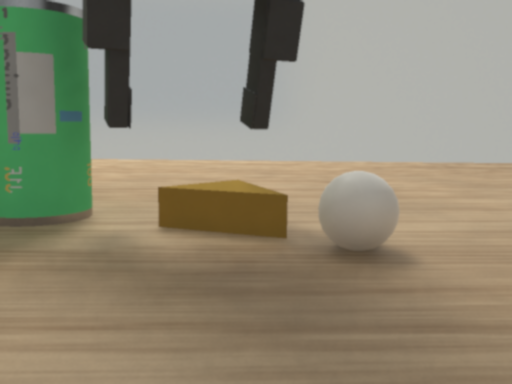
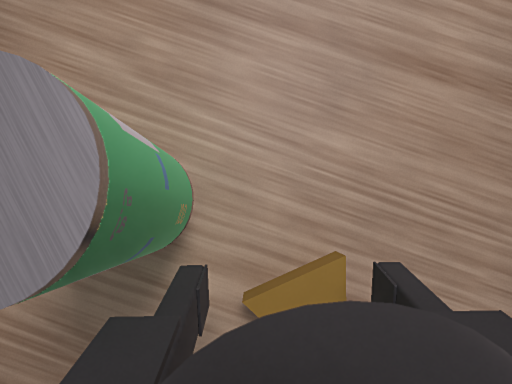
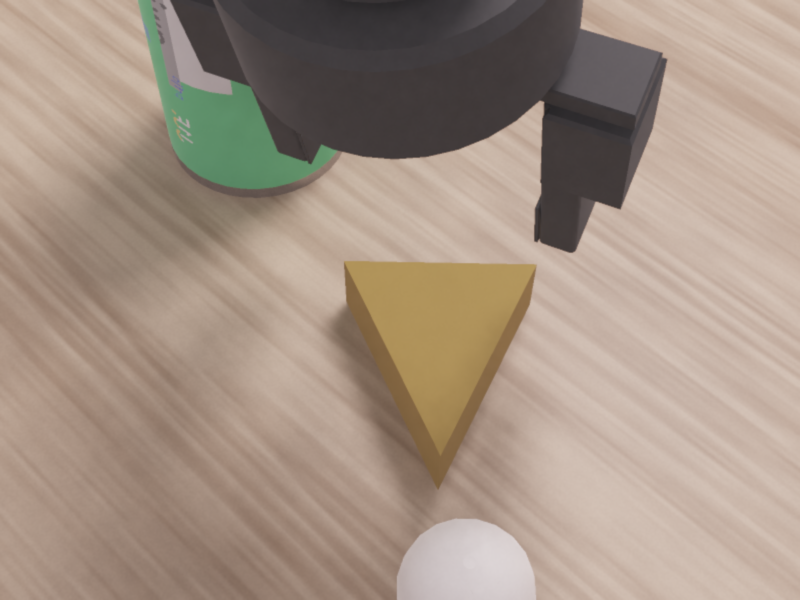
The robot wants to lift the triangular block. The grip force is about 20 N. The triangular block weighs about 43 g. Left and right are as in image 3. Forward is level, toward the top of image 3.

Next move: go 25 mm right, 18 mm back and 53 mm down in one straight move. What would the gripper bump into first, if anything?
The triangular block
